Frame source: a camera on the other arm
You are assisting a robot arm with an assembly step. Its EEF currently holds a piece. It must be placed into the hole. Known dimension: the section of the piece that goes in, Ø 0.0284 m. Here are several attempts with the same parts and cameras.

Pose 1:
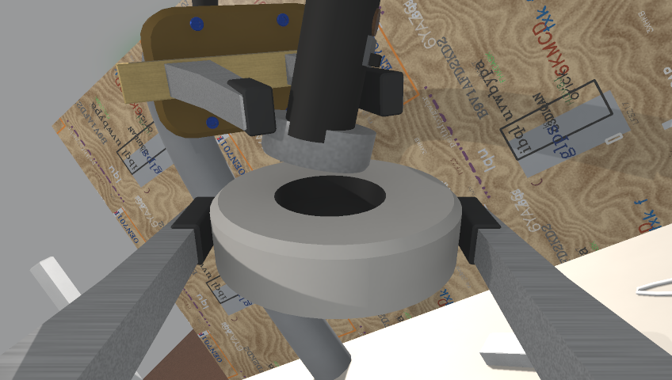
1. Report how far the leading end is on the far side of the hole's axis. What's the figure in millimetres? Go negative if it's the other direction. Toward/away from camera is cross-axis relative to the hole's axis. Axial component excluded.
4.8
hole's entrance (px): x=330, y=193

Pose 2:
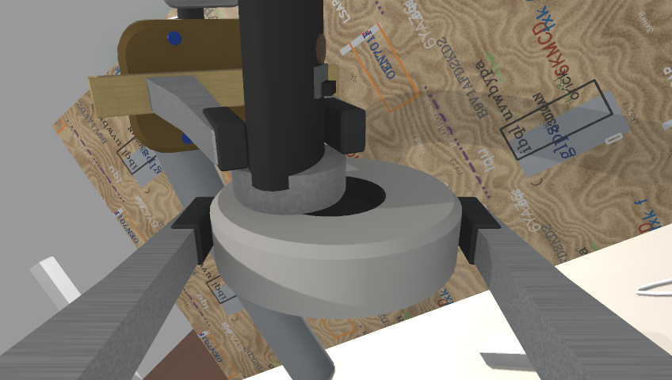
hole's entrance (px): x=330, y=193

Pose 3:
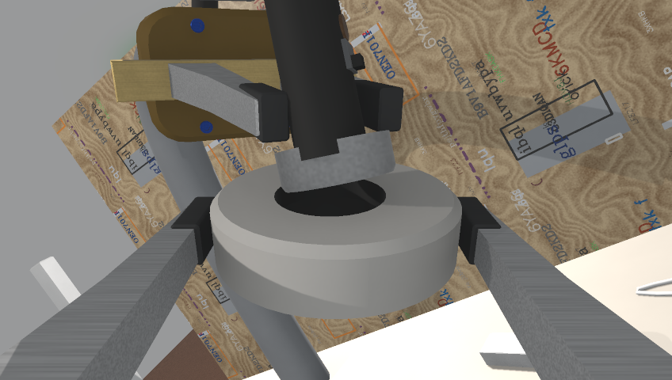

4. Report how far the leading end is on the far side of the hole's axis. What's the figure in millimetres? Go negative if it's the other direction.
-3.4
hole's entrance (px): x=330, y=193

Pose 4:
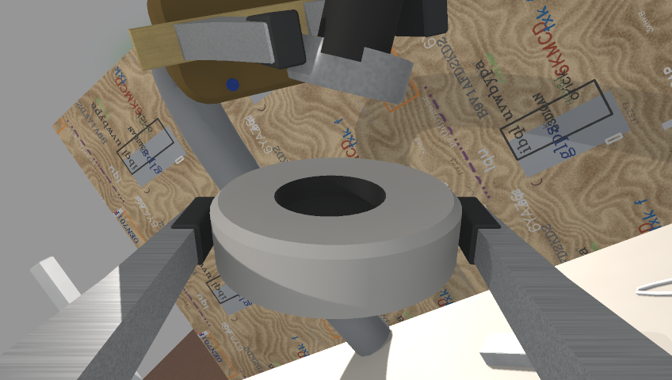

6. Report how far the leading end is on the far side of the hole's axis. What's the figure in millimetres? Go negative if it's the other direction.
1.6
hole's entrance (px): x=330, y=193

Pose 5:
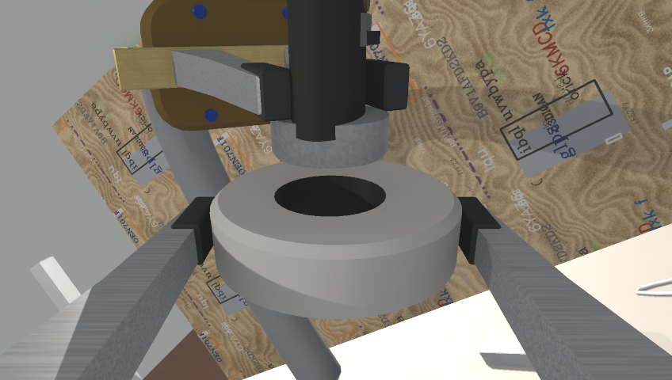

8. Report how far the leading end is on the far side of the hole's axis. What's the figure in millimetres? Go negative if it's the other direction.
0.0
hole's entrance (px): x=330, y=193

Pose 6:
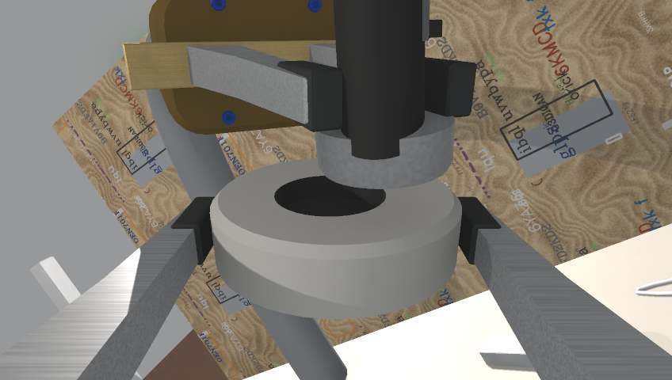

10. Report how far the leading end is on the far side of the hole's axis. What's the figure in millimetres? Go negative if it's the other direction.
-14.0
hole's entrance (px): x=330, y=193
